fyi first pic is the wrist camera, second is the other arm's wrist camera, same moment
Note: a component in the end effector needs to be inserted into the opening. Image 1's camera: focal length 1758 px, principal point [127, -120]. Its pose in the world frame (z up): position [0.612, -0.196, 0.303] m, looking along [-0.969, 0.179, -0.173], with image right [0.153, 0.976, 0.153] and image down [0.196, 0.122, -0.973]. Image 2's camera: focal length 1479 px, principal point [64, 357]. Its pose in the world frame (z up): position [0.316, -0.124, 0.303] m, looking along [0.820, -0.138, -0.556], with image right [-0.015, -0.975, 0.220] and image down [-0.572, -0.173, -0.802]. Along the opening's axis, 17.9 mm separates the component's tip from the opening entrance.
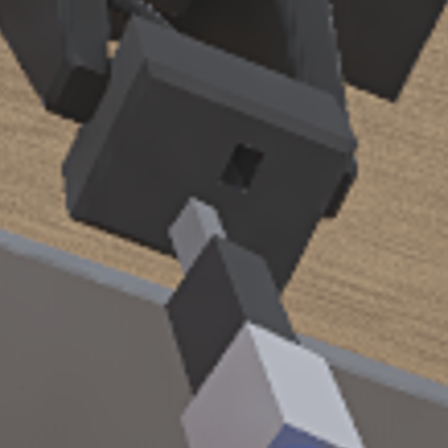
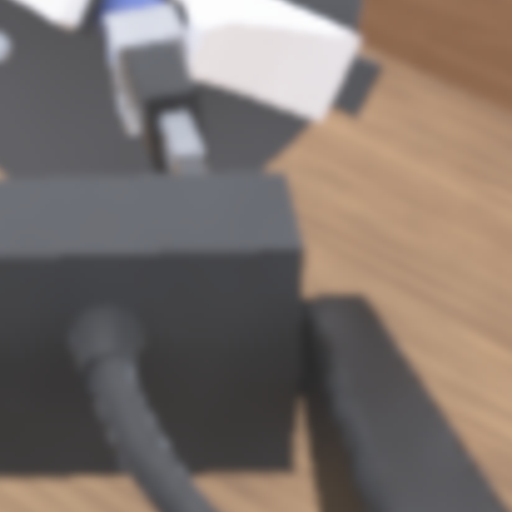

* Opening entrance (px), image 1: [241, 167]
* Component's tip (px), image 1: [191, 218]
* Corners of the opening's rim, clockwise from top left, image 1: [237, 143], [264, 154], [245, 191], [219, 181]
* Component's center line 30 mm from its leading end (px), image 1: [255, 395]
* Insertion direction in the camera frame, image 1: [-0.09, -0.25, 0.96]
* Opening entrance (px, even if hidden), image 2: [107, 247]
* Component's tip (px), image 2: [191, 172]
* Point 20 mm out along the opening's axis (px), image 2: [107, 158]
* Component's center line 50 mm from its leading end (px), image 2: [137, 35]
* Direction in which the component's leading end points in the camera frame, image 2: [0.06, 0.46, -0.88]
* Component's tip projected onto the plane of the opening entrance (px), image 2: [201, 254]
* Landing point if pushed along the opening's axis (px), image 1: [171, 148]

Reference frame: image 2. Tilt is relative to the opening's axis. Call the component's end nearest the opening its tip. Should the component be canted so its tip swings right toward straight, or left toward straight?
Left

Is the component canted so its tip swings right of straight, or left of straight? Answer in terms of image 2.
Right

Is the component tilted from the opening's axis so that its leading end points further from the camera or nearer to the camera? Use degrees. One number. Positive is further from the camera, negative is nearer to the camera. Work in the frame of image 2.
-3

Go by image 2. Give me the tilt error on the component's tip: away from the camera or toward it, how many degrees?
Toward the camera, 3°

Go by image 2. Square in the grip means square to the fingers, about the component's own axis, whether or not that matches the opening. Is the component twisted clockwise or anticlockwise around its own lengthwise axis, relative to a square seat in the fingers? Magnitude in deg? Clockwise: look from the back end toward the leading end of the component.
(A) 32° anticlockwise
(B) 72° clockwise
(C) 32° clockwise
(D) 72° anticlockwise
C

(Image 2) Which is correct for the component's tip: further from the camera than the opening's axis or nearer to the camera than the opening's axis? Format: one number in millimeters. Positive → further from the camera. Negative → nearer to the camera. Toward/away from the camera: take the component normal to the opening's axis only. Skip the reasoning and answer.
+1.2

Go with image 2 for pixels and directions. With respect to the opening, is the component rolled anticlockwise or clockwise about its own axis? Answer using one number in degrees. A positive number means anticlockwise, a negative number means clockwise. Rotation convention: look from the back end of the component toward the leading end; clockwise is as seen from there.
-7

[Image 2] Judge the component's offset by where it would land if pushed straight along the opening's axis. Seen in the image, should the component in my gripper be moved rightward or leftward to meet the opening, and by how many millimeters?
Leftward, 8.3 mm

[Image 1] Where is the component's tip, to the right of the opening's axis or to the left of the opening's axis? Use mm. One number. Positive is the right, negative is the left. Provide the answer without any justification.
-6.8

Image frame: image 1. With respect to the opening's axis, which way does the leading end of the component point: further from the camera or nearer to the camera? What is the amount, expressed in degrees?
Nearer, 6°

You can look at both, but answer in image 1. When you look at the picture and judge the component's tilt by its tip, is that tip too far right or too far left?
The tip is too far left.
